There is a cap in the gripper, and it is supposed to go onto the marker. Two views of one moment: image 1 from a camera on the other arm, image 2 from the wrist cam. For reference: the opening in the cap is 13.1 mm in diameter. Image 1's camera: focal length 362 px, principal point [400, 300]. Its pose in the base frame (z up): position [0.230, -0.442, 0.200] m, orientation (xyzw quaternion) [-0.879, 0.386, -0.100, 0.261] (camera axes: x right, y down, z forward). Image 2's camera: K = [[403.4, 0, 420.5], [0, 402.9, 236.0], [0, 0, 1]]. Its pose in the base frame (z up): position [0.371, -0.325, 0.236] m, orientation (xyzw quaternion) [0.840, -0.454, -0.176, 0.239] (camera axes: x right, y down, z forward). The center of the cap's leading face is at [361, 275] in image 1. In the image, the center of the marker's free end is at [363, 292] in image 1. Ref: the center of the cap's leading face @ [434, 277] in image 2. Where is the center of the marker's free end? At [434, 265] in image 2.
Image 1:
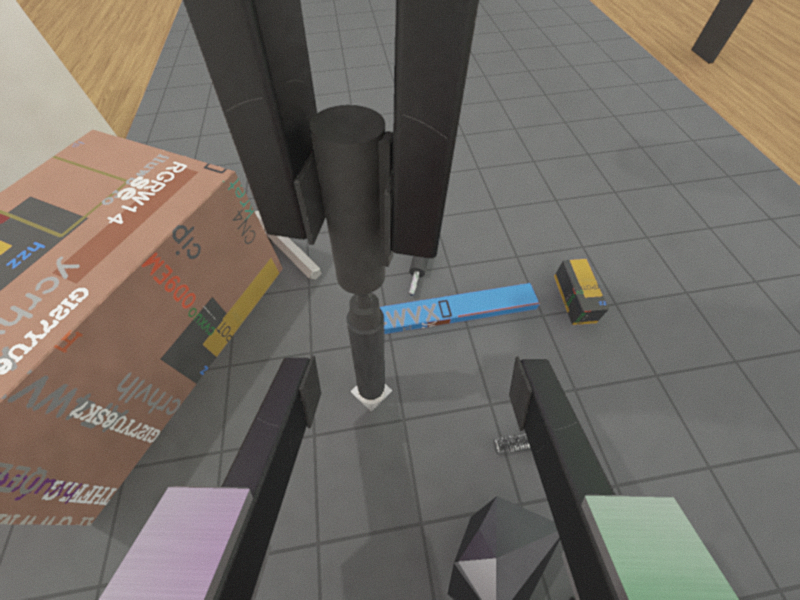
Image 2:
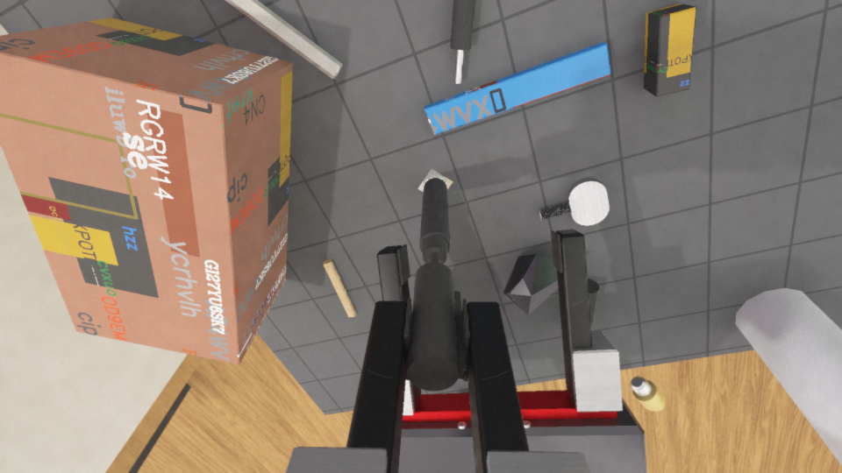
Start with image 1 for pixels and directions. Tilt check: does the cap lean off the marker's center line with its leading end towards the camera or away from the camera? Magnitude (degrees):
away, 0.2°

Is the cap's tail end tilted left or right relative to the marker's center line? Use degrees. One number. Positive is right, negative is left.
0.0

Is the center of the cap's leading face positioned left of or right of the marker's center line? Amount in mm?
0 mm

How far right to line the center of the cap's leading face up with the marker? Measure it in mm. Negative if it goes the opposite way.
0
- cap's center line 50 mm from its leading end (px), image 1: [348, 133]
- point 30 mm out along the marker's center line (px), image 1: [358, 229]
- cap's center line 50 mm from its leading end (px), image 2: [433, 368]
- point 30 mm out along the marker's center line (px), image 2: [434, 308]
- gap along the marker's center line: 9 mm
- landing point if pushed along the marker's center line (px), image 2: [434, 265]
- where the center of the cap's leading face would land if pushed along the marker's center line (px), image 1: [362, 292]

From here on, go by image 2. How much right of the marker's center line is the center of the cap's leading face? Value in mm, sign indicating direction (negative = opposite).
0
